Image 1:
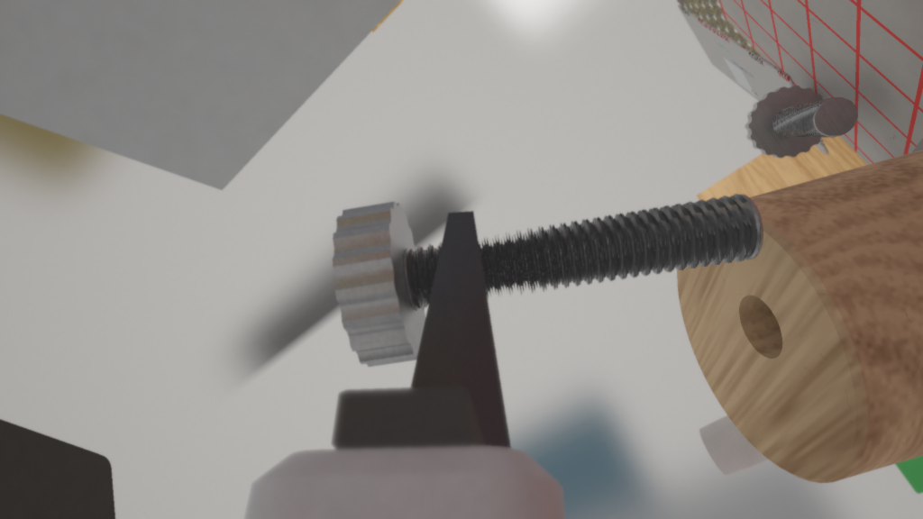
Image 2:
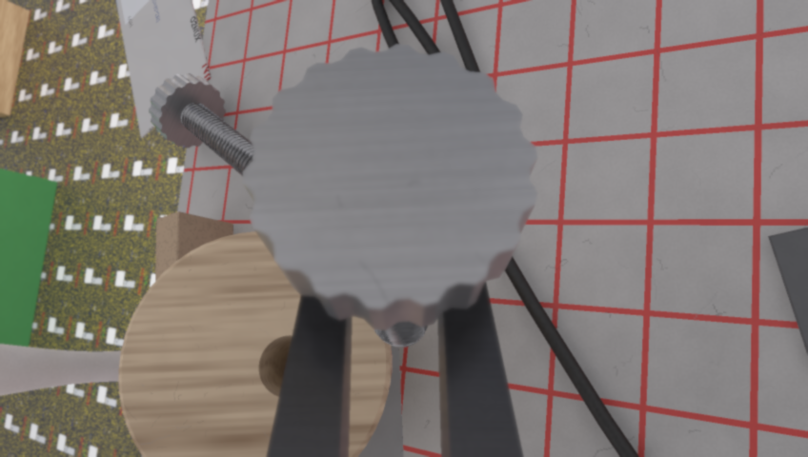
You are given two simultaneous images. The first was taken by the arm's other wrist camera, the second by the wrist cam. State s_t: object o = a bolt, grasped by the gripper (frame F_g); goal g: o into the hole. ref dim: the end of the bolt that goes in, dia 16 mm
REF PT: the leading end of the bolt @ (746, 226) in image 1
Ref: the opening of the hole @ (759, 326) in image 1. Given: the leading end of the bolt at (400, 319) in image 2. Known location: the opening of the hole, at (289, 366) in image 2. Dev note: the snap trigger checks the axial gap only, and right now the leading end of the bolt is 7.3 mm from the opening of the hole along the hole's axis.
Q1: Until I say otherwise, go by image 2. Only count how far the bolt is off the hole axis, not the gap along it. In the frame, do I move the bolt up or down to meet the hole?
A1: down
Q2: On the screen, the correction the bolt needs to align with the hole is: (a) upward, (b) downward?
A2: (b) downward
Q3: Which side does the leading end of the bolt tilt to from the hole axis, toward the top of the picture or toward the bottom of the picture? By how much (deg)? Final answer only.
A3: 8° down
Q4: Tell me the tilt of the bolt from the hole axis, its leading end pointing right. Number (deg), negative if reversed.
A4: +1
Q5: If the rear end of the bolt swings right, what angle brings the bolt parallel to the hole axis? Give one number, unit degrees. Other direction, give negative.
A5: +1
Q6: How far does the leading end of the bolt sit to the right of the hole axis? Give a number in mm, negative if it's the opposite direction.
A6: +31.5
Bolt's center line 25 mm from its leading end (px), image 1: (637, 243)
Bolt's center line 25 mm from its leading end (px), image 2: (398, 296)
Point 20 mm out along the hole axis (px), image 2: (275, 367)
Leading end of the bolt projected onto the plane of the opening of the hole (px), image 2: (400, 321)
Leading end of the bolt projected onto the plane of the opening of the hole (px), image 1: (776, 218)
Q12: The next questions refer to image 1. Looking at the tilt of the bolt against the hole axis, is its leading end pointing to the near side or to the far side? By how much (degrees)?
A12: 5° to the near side
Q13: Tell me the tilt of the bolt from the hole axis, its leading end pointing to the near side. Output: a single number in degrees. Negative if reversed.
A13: +5
